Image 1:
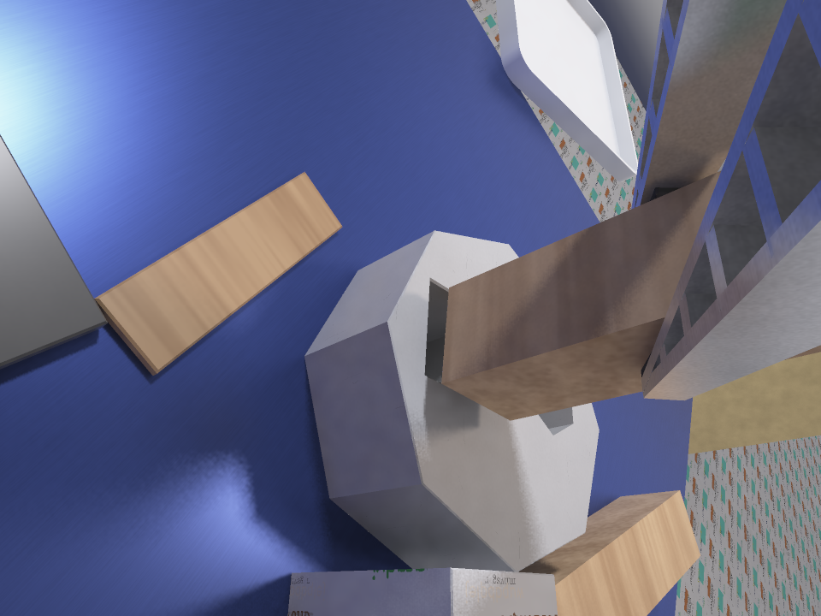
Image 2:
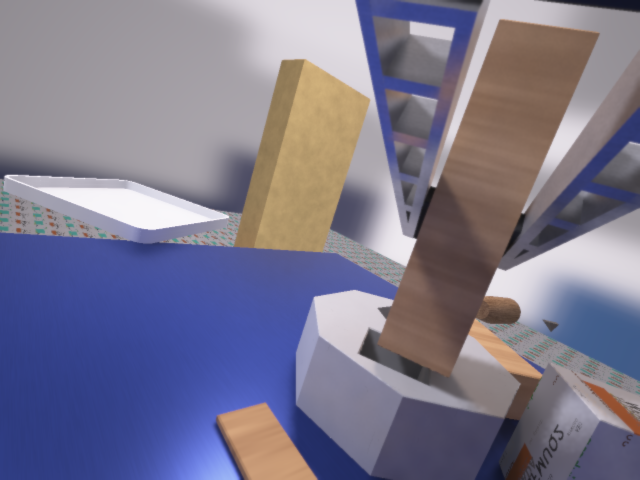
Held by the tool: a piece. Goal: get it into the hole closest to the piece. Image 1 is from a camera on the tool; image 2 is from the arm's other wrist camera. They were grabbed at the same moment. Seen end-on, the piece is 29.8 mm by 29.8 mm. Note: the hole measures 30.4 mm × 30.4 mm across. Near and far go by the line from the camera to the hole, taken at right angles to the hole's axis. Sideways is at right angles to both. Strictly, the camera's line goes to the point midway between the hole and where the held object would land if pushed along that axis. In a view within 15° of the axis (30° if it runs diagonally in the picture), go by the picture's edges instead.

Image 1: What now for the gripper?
Roll the piece 3° counterclockwise, as seen from its back end. Move the piece 4.5 mm up in the image and 4.4 mm away from the camera. Then guide it straight in.

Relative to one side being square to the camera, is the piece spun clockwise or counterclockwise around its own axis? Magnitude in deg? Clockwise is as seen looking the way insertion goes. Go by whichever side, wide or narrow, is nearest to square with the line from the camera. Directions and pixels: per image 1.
Clockwise, 34°
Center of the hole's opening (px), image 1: [463, 343]
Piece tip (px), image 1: [478, 355]
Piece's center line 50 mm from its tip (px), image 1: [646, 301]
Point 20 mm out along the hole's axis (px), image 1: [518, 324]
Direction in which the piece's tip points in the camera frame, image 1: [-0.71, 0.30, 0.63]
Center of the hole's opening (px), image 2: [396, 353]
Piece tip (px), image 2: [414, 346]
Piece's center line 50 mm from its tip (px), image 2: [456, 242]
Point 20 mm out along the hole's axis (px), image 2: [411, 314]
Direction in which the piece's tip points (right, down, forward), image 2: [-0.29, 0.93, 0.20]
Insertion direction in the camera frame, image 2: [-0.29, 0.93, 0.20]
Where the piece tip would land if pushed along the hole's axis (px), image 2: [409, 360]
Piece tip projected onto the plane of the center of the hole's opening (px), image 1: [459, 360]
